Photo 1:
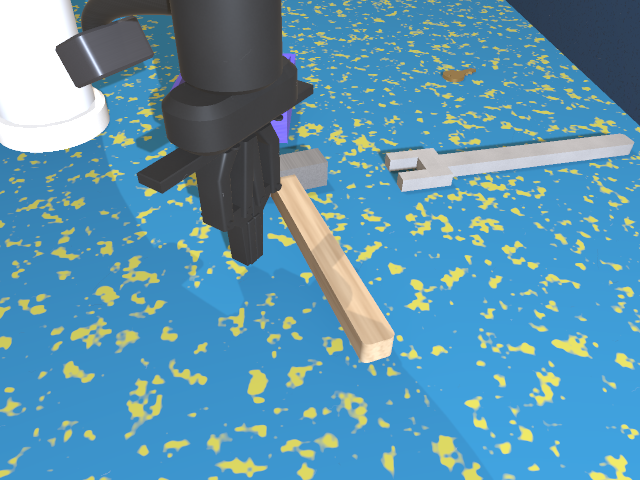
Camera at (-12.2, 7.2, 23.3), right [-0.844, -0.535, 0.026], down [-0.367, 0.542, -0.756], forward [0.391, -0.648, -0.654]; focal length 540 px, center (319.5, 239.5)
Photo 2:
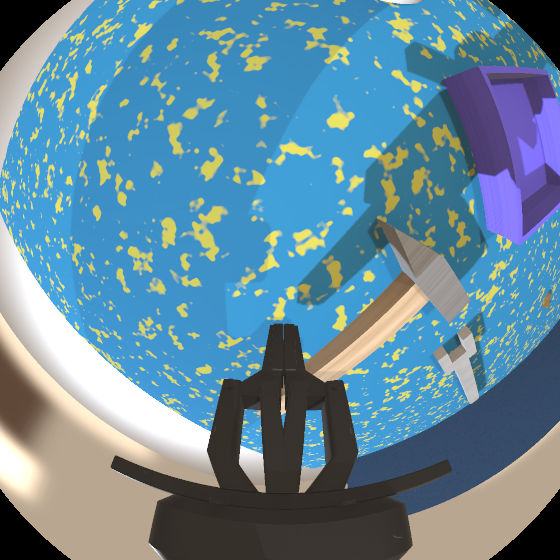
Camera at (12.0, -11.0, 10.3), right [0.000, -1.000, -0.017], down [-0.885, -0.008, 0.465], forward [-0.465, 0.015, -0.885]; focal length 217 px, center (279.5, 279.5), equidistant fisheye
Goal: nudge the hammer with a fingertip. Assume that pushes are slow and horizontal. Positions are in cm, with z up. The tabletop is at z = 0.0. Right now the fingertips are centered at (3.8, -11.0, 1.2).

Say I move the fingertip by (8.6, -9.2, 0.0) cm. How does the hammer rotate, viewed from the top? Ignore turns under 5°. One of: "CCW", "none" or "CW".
CW
